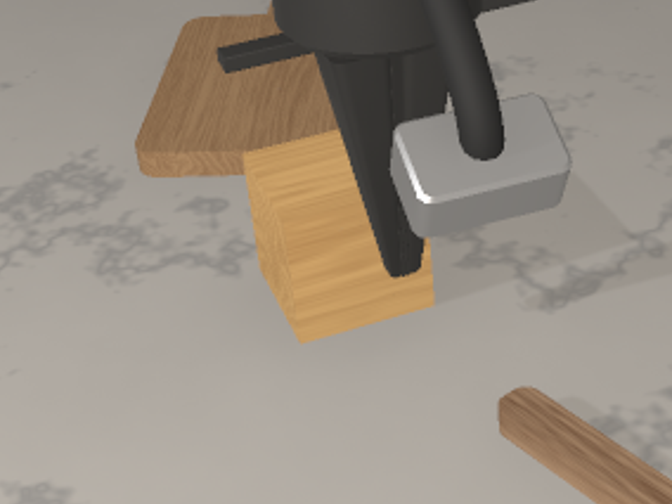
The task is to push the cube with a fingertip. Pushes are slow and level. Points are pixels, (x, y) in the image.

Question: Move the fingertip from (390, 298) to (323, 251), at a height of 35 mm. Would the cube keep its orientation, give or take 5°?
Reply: No.
